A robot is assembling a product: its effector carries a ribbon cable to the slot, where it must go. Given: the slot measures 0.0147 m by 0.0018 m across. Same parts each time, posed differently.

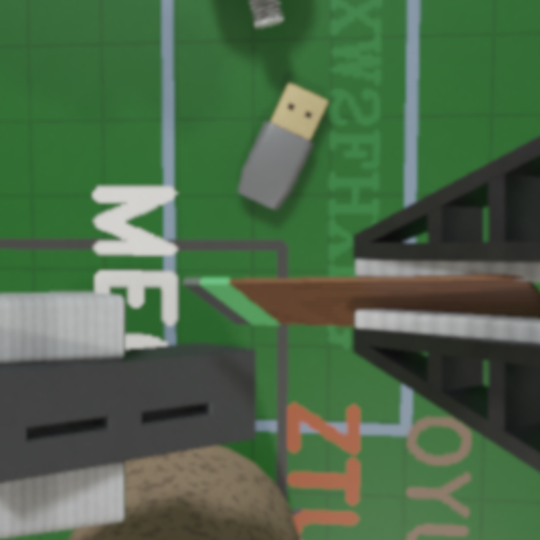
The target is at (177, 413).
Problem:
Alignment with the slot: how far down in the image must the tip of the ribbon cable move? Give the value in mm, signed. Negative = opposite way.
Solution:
19.2
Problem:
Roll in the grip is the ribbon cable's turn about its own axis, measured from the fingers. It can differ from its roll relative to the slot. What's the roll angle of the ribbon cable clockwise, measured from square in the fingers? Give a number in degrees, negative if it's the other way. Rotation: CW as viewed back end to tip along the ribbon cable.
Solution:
30
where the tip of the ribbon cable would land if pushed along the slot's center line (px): (179, 299)
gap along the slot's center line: 8.4 mm

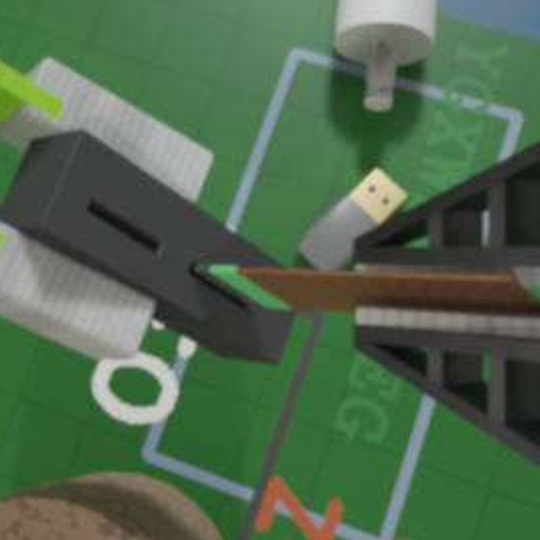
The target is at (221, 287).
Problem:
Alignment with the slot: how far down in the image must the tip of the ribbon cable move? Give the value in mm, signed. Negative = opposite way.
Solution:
0.2
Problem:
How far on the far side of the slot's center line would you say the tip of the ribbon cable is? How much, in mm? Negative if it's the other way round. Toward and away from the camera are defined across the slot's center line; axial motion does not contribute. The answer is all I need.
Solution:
0.2
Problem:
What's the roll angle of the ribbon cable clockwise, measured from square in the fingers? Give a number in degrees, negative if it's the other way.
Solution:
26
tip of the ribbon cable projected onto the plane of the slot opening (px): (222, 286)
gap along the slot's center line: 0.5 mm

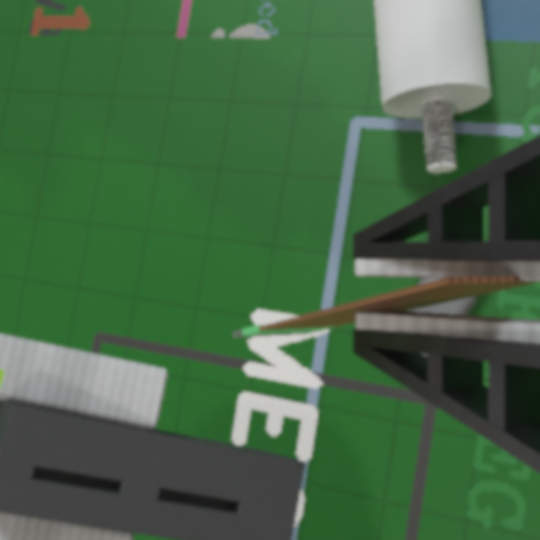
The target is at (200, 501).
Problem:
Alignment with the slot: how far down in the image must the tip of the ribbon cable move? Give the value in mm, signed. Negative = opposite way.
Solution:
30.0
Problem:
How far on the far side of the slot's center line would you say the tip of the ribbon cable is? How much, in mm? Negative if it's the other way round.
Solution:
4.4
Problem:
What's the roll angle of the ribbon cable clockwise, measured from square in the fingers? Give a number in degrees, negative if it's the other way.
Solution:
-1
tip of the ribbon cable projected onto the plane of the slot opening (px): (259, 332)
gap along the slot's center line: 4.0 mm

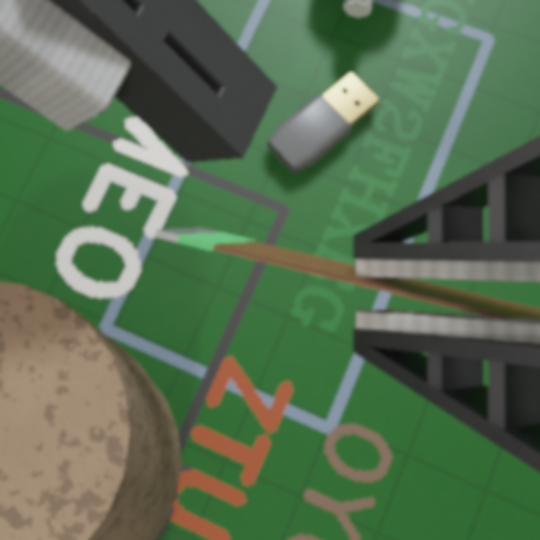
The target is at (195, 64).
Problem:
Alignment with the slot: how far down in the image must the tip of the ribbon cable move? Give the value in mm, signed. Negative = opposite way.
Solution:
-26.9
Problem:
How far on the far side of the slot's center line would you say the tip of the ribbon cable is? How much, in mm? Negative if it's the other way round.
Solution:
-16.3
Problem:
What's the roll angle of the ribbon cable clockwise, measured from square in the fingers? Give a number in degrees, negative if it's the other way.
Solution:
-2
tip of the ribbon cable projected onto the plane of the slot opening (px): (138, 231)
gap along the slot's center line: 10.5 mm
